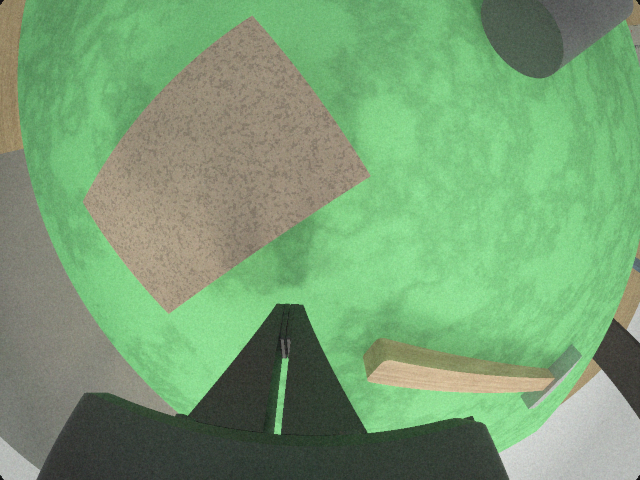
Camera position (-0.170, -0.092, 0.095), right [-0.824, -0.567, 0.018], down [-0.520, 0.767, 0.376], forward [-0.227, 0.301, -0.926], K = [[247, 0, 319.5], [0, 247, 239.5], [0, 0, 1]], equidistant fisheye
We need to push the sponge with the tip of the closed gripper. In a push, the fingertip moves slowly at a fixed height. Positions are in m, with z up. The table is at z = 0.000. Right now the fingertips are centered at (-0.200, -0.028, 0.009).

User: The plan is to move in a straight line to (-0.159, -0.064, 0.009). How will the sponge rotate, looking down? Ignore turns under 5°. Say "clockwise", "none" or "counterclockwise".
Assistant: counterclockwise
